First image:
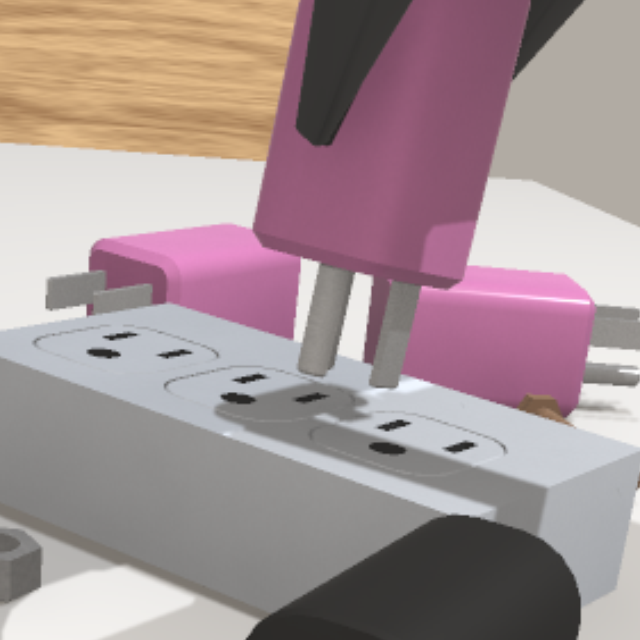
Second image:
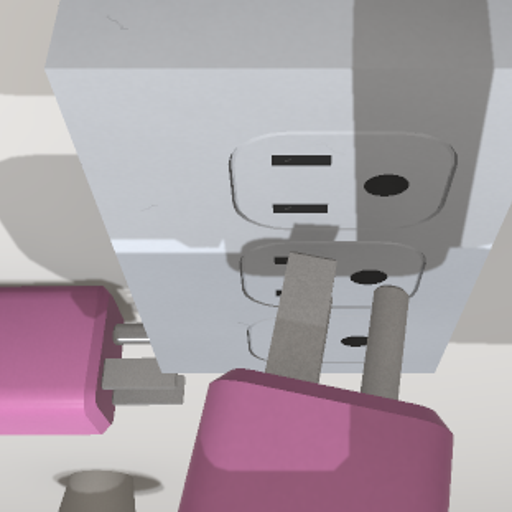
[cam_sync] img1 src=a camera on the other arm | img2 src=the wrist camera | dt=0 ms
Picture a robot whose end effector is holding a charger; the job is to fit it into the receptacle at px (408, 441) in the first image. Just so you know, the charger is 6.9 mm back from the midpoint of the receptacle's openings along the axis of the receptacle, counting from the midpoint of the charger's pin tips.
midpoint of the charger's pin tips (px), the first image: (332, 376)
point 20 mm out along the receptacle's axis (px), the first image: (426, 314)
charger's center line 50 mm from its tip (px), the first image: (406, 44)
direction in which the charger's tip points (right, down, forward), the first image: [-0.23, 0.93, 0.28]
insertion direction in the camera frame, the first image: [-0.13, 0.89, 0.44]
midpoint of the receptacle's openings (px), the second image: (340, 185)
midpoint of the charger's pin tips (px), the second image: (349, 282)
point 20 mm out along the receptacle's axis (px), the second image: (347, 343)
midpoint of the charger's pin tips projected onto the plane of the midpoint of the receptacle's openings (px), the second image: (347, 235)
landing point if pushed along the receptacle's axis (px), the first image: (327, 418)
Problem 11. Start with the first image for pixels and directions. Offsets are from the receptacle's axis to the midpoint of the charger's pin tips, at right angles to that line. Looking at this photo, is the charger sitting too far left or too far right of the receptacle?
It's sitting too far left.
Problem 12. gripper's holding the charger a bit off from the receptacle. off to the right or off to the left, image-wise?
to the left
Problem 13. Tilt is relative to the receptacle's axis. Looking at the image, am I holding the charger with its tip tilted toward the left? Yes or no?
Yes
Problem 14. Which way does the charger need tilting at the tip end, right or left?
Right
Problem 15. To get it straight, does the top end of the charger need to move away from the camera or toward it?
Toward
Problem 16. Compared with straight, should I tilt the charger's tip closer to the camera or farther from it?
Farther from the camera.
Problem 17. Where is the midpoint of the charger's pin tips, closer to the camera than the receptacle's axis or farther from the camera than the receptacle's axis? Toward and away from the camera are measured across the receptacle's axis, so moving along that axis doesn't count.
farther
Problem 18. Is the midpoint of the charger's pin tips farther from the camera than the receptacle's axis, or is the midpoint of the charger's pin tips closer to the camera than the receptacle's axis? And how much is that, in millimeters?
farther, 7 mm
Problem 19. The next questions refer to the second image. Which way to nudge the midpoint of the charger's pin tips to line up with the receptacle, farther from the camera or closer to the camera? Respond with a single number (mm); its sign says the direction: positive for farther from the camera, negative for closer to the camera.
-15
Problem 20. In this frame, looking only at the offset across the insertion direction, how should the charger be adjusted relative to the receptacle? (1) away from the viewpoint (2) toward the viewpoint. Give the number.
2
